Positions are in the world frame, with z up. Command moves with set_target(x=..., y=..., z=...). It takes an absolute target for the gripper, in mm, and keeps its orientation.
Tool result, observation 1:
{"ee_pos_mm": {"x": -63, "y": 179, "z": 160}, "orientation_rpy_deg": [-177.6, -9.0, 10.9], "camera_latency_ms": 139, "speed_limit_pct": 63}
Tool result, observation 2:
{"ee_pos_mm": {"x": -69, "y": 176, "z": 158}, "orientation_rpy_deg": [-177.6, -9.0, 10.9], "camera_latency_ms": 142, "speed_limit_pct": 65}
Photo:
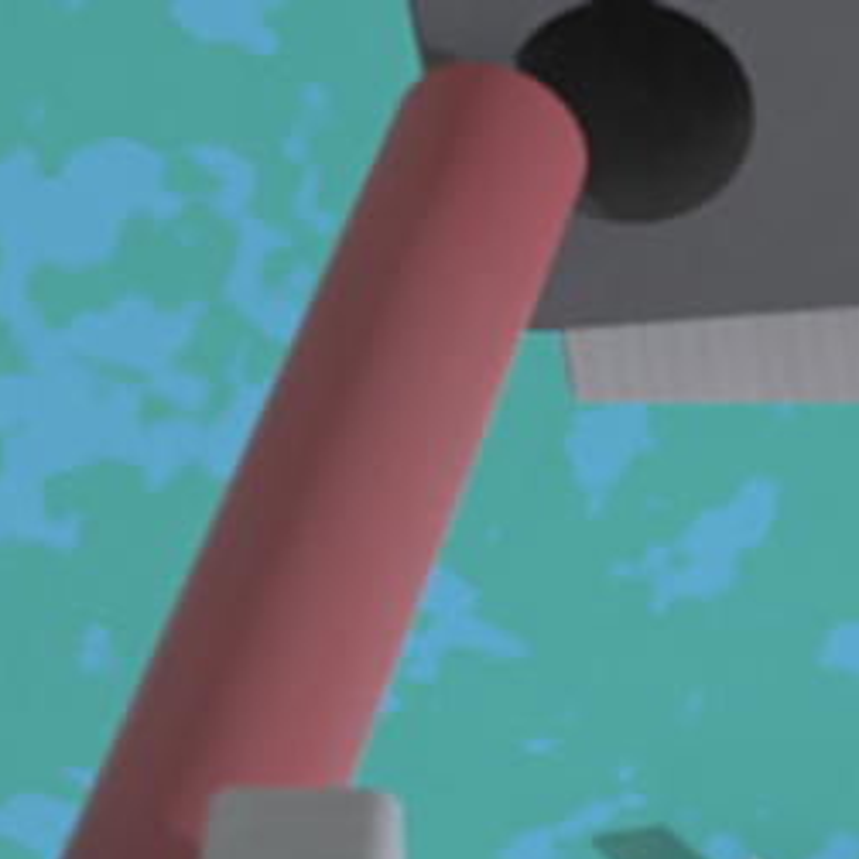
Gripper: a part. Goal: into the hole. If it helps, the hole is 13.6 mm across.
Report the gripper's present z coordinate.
158

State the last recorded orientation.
[-177.6, -9.0, 10.9]

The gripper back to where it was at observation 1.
set_target(x=-63, y=179, z=160)

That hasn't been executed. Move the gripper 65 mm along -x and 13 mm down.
set_target(x=-134, y=176, z=145)
